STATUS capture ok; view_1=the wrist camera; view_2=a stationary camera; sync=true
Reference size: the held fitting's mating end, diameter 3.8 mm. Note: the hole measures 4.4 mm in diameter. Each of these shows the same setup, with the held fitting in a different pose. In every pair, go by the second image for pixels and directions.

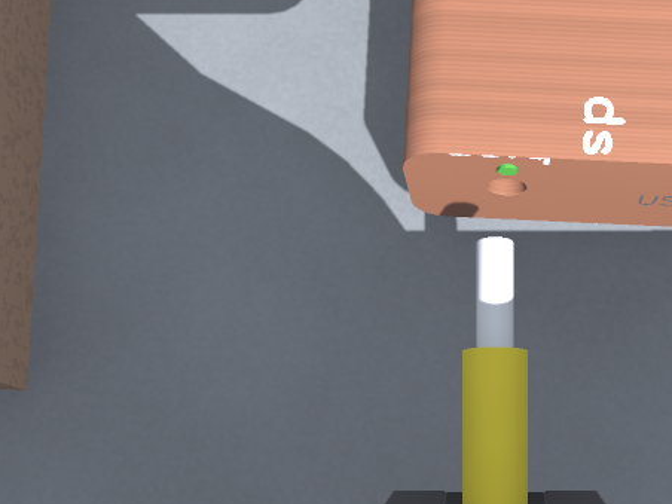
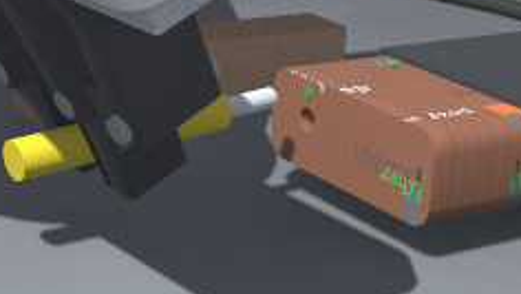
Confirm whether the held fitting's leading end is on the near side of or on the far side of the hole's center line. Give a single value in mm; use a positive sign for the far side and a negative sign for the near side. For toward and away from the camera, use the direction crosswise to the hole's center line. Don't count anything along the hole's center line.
-1
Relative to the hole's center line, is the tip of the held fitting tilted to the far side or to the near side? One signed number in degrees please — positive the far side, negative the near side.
+1
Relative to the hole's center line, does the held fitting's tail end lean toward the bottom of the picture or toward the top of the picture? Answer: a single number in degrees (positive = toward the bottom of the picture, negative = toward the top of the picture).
+5
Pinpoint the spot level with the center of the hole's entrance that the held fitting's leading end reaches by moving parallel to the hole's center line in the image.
(305, 92)

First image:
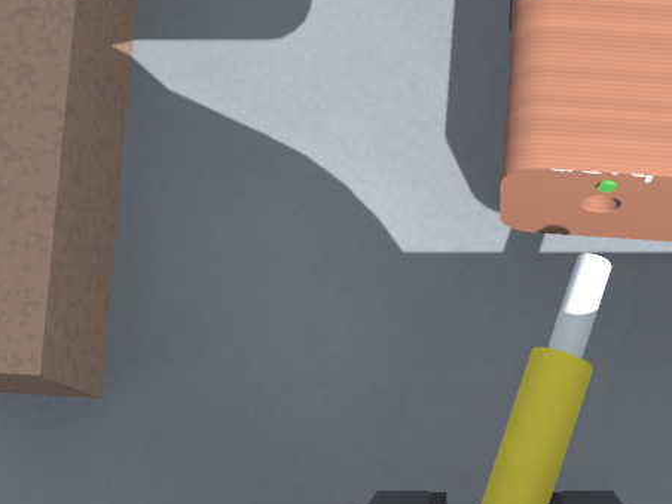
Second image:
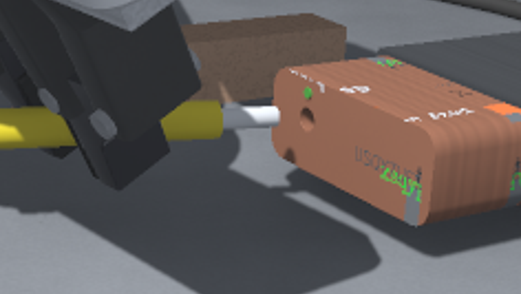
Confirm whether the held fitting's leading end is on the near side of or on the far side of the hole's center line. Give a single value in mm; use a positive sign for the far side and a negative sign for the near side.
0
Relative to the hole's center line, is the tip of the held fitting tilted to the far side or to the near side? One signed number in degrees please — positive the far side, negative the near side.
-14
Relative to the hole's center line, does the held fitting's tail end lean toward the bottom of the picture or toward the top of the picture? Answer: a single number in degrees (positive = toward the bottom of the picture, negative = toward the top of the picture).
-5
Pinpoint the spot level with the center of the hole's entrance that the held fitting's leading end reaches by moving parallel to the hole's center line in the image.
(306, 112)

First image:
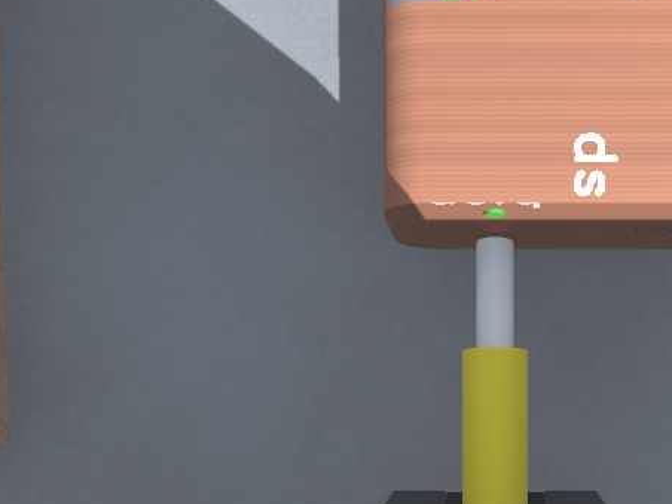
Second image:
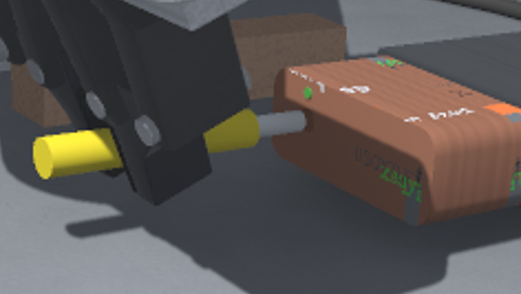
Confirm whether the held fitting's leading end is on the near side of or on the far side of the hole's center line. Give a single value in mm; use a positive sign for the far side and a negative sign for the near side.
0
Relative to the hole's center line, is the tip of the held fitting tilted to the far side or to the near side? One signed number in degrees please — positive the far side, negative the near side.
0
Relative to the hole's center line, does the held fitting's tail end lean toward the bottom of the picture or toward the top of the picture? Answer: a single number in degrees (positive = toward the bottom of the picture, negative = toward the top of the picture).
0
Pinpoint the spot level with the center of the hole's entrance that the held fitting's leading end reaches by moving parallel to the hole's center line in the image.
(307, 119)

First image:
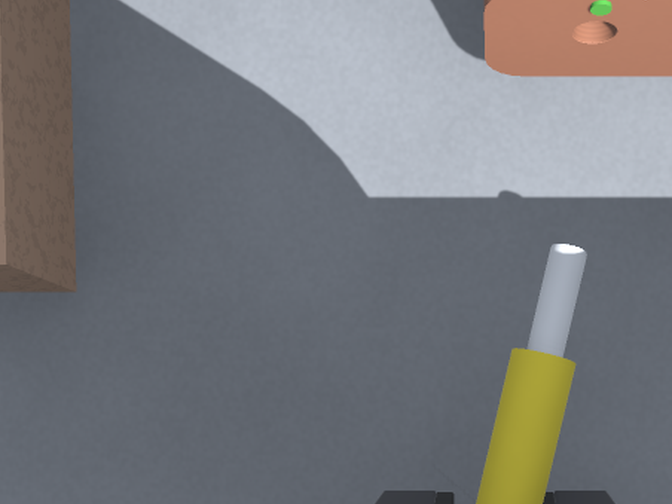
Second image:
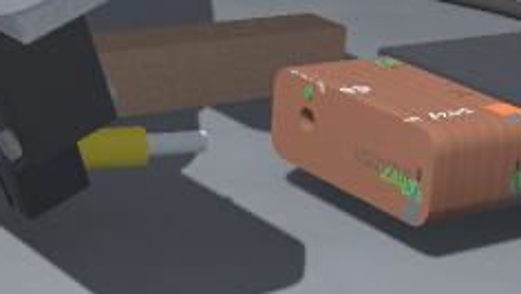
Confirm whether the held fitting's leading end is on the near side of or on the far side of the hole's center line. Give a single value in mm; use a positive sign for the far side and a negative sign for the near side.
+3
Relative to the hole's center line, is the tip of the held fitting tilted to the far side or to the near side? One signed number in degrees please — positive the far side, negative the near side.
-13
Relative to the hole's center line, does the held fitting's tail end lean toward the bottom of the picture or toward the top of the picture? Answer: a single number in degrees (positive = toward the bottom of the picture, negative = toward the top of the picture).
-4
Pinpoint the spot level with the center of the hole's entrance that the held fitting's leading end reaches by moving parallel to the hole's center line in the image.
(299, 126)
